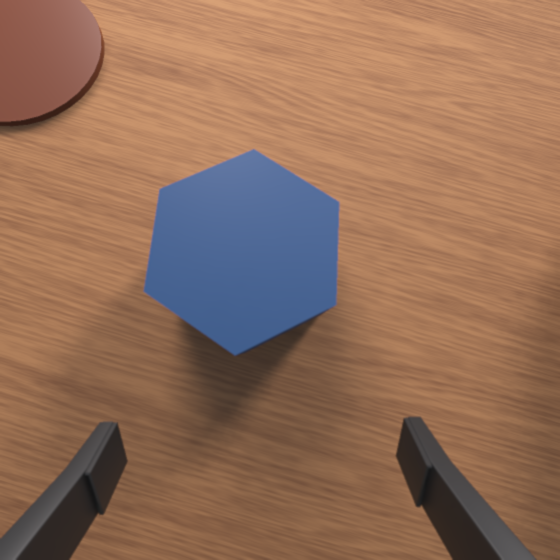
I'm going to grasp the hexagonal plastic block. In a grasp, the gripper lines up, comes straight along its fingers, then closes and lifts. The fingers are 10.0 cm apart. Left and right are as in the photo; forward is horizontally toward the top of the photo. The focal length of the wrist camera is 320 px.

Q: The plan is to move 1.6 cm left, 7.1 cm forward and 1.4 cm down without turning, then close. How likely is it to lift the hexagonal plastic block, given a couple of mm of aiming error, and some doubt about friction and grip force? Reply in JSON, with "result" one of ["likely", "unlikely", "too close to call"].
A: {"result": "likely"}

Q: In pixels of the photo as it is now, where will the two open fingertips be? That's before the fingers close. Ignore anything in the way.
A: (117, 260) and (341, 259)

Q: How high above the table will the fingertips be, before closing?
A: 3.0 cm

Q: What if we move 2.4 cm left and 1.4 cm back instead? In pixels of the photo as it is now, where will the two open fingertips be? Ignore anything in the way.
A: (50, 485) and (335, 478)

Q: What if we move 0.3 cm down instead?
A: (126, 439) and (396, 434)

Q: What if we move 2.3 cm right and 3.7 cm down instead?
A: (207, 418) and (416, 415)

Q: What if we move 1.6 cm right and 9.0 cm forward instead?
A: (183, 208) and (419, 208)

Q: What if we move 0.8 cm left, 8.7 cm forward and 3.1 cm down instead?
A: (151, 239) and (347, 238)

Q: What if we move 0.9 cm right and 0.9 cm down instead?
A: (157, 435) and (413, 430)

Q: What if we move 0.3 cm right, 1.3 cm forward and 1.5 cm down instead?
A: (150, 396) and (389, 393)
